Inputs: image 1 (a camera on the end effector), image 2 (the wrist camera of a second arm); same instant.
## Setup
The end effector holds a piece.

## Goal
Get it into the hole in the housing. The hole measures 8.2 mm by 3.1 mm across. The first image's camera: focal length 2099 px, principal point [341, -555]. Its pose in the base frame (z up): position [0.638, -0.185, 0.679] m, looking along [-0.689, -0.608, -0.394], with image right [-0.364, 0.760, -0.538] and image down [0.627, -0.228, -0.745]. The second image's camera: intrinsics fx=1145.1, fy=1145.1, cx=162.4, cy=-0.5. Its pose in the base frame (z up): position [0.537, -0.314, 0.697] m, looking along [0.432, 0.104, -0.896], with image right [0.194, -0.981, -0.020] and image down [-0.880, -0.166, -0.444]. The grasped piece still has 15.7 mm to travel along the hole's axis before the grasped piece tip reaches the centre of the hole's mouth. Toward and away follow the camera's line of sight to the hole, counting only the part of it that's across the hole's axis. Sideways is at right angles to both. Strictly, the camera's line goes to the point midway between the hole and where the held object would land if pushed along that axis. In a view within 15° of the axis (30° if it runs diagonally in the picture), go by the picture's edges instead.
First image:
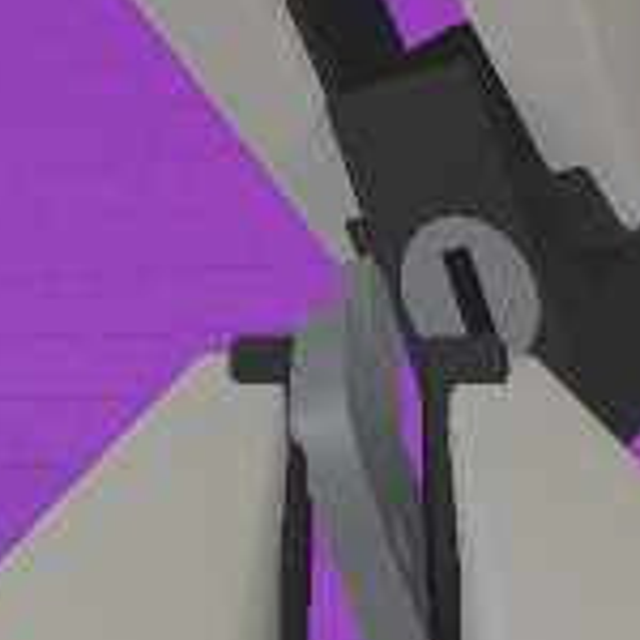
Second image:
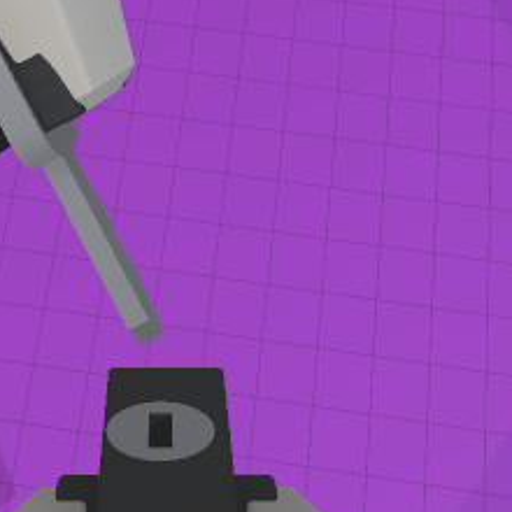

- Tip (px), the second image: [152, 336]
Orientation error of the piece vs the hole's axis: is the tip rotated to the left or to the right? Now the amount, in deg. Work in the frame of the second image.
Right, 28 degrees
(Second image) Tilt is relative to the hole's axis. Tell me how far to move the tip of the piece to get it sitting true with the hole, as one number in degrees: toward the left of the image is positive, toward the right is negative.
28°
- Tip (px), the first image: [371, 290]
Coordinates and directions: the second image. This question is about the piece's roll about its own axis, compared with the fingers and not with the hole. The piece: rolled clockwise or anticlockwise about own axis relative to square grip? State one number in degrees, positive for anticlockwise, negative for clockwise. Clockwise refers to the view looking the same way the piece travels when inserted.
+20
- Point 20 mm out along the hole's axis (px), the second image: [160, 282]
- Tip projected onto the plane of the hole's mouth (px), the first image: [455, 225]
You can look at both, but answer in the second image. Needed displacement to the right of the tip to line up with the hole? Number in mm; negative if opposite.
+0.9
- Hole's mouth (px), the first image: [469, 293]
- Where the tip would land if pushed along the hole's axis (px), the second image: [152, 456]
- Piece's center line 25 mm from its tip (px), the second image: [55, 152]
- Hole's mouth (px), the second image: [160, 430]
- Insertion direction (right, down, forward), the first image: [0.50, -0.02, 0.87]
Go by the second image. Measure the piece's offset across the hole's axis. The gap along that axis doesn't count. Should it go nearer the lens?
No
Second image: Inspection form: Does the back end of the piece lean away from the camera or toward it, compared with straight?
The back end leans 10° away from the camera.
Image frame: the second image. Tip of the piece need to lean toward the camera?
No
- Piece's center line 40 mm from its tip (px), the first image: [373, 535]
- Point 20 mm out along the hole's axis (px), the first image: [360, 385]
